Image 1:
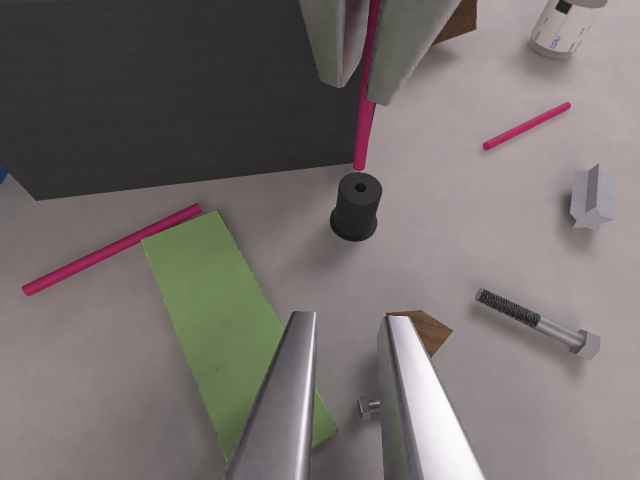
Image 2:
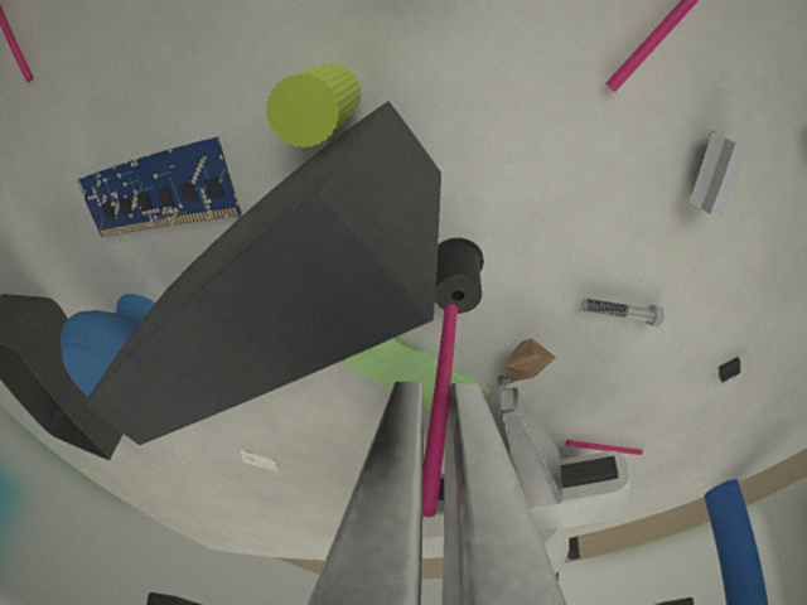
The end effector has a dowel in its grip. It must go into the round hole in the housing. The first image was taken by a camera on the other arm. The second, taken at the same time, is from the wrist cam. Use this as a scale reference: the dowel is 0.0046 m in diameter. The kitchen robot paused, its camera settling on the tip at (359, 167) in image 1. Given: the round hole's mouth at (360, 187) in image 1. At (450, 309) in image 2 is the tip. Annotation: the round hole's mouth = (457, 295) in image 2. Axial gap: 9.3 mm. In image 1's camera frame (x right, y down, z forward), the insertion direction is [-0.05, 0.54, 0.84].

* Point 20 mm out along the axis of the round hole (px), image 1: (368, 149)
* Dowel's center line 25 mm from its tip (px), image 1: (365, 110)
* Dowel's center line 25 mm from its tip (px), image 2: (445, 364)
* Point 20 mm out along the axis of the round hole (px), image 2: (458, 334)
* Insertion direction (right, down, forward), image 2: [0.10, -0.63, 0.77]
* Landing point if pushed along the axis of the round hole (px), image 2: (451, 292)
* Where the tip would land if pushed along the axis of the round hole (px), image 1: (355, 183)
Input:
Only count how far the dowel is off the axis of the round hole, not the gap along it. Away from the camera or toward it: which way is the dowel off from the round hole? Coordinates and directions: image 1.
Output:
away
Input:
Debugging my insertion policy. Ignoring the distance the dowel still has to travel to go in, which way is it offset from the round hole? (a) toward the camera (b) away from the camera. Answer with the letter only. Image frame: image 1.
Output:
b
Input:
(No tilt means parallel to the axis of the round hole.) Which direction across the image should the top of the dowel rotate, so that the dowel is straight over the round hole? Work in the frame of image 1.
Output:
Right
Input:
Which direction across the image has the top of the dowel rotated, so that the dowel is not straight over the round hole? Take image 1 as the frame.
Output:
Left
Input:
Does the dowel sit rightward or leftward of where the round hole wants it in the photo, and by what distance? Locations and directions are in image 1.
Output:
Leftward, 2 mm
